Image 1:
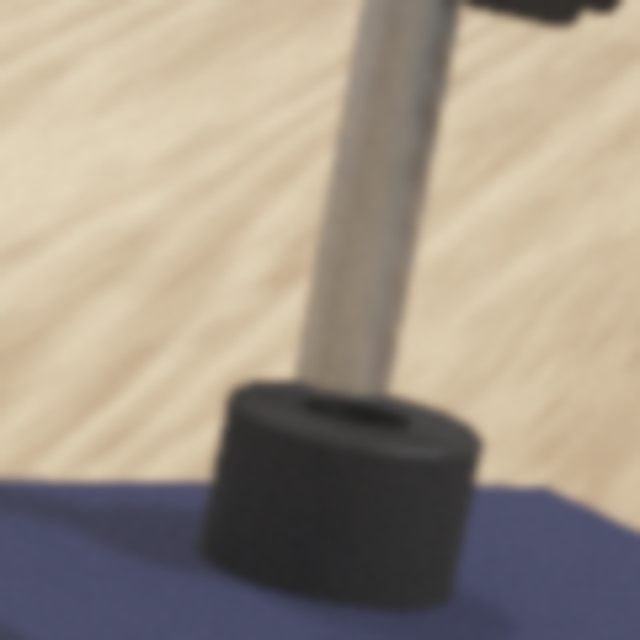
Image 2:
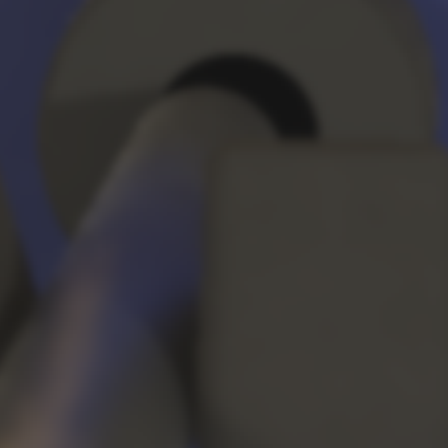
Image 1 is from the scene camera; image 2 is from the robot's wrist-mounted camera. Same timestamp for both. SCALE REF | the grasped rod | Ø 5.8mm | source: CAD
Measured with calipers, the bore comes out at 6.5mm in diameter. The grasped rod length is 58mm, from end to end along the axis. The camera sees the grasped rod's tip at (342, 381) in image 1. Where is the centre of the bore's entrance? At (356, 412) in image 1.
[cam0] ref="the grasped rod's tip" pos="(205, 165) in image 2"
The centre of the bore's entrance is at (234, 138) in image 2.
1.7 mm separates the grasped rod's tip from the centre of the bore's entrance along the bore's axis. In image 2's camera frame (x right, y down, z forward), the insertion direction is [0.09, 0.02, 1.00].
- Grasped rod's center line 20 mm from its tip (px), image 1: (404, 44)
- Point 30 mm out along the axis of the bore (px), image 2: (177, 312)
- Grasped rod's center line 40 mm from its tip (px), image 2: (84, 436)
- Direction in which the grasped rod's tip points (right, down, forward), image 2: [0.11, 0.02, 0.99]
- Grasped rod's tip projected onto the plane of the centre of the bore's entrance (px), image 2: (208, 157)
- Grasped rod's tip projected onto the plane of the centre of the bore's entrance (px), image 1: (336, 410)
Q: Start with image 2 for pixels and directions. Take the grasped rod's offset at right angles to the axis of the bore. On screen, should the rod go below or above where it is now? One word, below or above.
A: above
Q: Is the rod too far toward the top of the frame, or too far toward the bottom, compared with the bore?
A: Too far toward the bottom
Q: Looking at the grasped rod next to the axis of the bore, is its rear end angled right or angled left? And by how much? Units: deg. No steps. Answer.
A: Left, 1°
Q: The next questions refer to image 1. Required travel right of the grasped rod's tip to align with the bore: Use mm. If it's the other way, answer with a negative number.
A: +1
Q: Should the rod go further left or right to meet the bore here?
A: right
